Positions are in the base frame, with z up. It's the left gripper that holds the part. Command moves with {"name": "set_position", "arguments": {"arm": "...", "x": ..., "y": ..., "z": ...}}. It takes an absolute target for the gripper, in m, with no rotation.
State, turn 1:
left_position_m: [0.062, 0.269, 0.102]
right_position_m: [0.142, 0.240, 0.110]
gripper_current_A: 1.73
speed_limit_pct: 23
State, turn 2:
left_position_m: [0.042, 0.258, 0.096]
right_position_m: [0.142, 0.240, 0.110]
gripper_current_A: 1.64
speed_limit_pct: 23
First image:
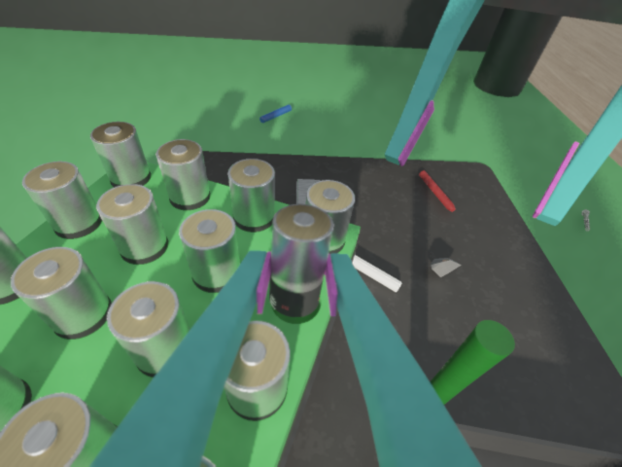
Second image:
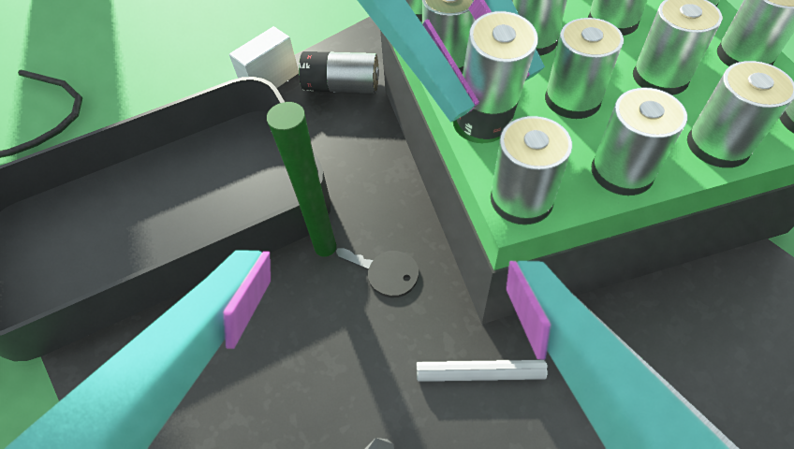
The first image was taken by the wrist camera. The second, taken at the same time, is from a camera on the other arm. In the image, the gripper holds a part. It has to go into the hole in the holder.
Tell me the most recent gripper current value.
1.64 A
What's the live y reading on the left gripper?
0.258
